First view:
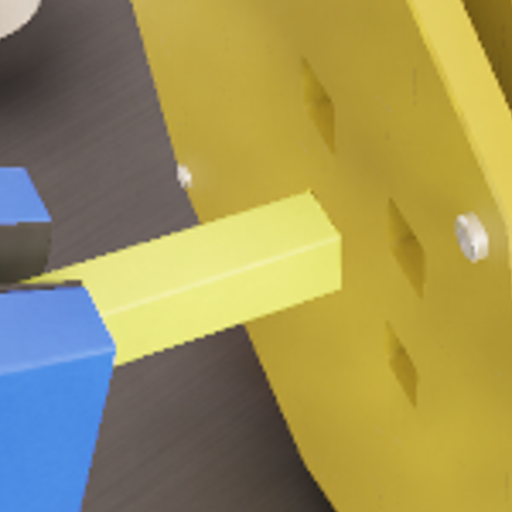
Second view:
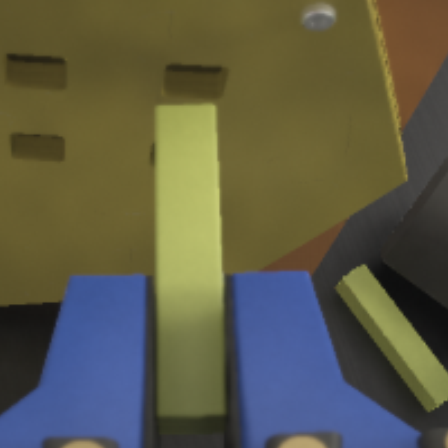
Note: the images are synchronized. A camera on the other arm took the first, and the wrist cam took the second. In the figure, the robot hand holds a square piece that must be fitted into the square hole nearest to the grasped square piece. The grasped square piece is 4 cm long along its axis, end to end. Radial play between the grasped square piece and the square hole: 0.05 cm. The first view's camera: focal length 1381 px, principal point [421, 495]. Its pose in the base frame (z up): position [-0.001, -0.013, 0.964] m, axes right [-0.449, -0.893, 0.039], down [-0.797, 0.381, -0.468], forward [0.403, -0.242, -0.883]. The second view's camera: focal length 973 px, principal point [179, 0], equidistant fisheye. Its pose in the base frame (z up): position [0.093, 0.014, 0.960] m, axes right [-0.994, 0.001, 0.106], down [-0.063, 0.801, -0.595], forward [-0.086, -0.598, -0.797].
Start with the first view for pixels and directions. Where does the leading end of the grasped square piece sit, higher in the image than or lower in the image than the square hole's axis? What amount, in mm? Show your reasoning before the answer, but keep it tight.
Tip at [326, 240], square hole at [405, 249]
Gap along the axis ≈ 8.3 mm
Pushed straight in, it lands at [399, 212]
Its miss has a component of 36.0 px toward the top of the picture
Scale that way ≈ 9.82 px/mm
Offset = 36.0 / 9.82 = 3.7 mm
Answer: 3.7 mm higher
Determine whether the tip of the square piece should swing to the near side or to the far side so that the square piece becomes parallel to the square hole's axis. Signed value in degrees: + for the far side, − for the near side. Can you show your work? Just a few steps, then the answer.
If it were straight, the square piece would be seen about 76° from end-on
It's seen about 73° from end-on
Its back end leans 76 - 73 = 3° to the near side, so its tip points to the far side
Answer: -3
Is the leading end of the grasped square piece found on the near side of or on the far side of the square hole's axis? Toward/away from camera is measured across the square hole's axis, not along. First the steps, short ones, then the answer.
The first view: tip at [326, 240], square hole at [405, 249]
The second view: tip at [185, 120], square hole at [194, 82]
Let g be the gap along the axis, d the offset away from the first view's camera, and s the offset downward in the first view
s ≈ -3.7 mm
In the first view it looks 7.3 mm out along the axis: 0.96 g + 0.29 d = 7.3
In the second view it looks -1.2 mm across the axis (right is positive): -0.68 d + 0.74 s = -1.2
Solving: g = 8.3 mm, d = -2.3 mm
Answer: near side
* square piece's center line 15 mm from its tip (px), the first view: [186, 285]
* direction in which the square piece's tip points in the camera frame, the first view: [0.89, -0.35, 0.30]
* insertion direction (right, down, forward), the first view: [0.89, -0.38, 0.24]
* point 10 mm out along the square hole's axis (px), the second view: [195, 147]
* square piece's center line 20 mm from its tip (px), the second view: [188, 262]
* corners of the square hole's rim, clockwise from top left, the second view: [166, 63], [230, 67], [221, 100], [160, 96]
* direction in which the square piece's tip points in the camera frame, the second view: [-0.01, -0.76, 0.65]
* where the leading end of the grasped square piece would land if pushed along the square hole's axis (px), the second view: [185, 65]
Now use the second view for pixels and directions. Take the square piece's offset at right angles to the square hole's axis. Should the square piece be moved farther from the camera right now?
Yes
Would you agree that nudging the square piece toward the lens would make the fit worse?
Yes
